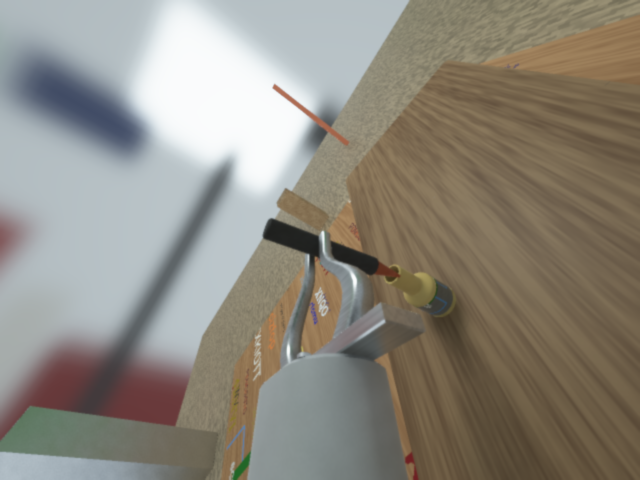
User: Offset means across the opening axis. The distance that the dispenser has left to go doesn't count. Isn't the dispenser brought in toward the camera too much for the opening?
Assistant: Yes
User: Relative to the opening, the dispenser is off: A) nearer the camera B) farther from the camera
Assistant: A
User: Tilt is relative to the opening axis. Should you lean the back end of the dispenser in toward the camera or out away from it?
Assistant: toward
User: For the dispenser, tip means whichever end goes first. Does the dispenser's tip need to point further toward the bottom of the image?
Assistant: Yes
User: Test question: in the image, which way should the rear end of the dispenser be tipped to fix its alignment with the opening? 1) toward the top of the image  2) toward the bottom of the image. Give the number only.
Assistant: 1
